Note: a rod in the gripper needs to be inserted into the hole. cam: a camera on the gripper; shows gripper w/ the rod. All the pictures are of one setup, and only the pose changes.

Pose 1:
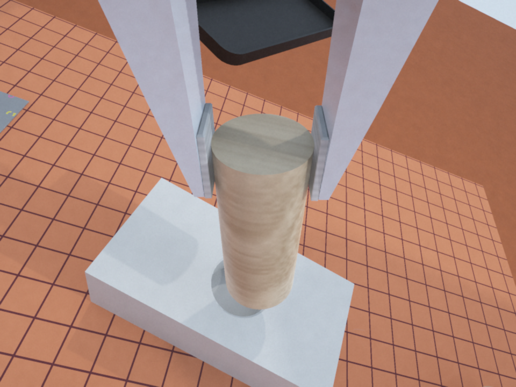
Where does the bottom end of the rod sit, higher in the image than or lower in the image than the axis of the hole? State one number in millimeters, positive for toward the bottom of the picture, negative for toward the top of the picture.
6.0
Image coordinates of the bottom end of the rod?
[259, 277]
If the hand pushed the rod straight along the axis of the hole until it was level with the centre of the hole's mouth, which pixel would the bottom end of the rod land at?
[241, 295]

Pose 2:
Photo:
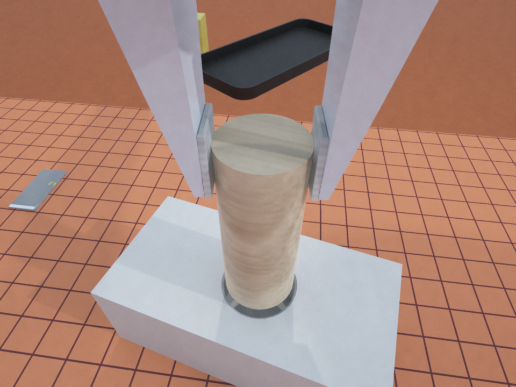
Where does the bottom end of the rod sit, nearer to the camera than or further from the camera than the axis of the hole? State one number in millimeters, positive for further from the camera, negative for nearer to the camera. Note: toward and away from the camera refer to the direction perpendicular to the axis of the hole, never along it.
0.0
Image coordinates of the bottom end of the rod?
[259, 277]
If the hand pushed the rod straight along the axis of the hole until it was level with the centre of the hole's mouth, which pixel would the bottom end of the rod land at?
[259, 282]

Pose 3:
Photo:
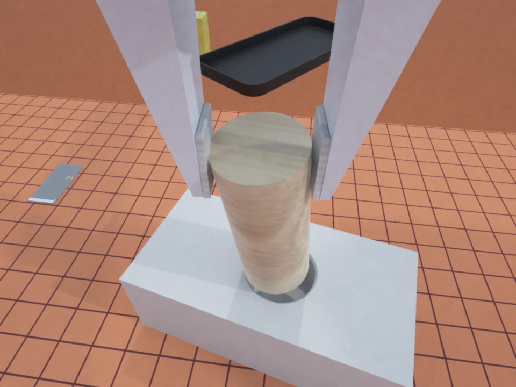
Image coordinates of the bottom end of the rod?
[275, 262]
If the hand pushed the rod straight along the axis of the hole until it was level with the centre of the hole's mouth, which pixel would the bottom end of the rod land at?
[275, 269]

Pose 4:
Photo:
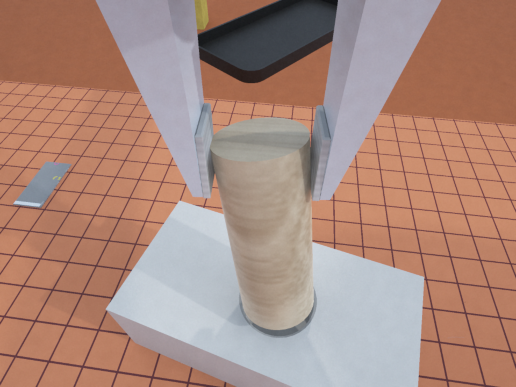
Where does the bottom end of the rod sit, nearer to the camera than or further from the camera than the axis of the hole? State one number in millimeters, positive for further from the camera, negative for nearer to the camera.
-3.0
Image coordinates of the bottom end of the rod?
[277, 298]
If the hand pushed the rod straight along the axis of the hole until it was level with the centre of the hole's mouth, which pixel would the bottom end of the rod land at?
[276, 304]

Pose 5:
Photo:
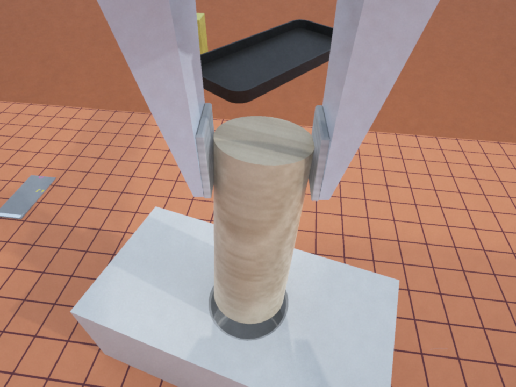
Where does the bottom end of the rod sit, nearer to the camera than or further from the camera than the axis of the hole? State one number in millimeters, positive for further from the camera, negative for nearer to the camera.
2.1
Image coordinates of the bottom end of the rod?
[249, 291]
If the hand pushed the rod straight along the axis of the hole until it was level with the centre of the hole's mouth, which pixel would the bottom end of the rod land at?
[249, 295]
